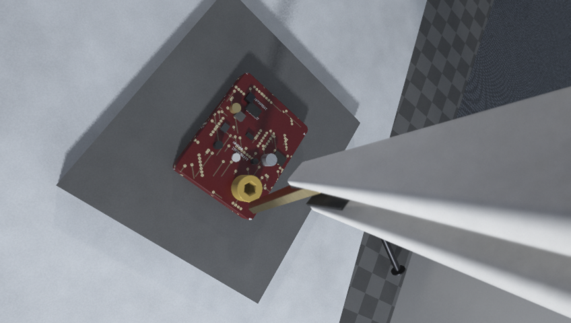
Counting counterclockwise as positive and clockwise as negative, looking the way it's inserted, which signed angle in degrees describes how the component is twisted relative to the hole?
-8.9°

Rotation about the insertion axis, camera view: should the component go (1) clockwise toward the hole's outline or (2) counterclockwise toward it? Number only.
2

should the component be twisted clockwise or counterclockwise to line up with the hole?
counterclockwise

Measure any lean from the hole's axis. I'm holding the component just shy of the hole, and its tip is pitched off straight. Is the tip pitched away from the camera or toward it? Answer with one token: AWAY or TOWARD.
AWAY

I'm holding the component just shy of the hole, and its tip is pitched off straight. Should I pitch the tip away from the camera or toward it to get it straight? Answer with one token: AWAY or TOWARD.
TOWARD

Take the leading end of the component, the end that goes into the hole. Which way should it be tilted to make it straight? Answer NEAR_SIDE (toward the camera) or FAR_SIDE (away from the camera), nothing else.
NEAR_SIDE

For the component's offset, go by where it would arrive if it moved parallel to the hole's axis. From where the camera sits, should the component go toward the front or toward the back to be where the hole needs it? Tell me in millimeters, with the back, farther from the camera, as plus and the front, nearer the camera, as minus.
+3 mm

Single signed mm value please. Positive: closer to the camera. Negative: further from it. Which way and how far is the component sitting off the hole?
3

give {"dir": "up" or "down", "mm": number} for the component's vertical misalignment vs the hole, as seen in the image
{"dir": "down", "mm": 10}

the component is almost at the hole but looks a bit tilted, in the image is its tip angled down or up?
its tip is angled down.

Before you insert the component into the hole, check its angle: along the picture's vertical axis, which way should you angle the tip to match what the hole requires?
Up
